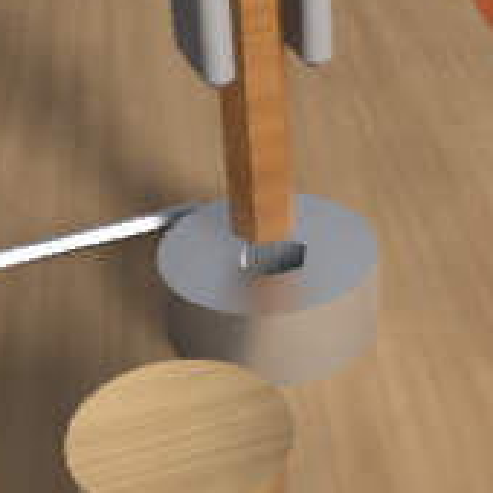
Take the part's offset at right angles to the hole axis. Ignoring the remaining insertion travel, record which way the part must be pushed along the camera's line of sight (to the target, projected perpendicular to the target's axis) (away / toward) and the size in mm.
Toward, 5 mm
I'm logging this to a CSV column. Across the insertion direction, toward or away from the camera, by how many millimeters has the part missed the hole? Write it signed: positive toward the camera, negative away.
-5
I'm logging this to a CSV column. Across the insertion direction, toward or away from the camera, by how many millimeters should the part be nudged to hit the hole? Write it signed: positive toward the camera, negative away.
5
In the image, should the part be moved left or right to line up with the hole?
Right
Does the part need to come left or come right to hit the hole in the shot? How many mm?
Right, 2 mm
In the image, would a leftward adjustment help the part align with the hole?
No
